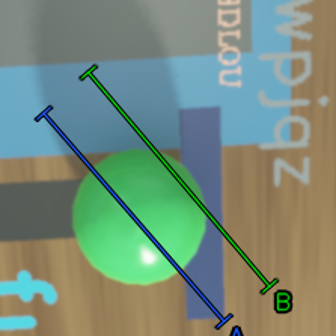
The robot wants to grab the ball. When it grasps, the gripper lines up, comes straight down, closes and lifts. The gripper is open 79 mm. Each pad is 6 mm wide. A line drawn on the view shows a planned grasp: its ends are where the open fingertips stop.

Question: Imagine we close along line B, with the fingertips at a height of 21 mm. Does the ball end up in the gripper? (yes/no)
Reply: no
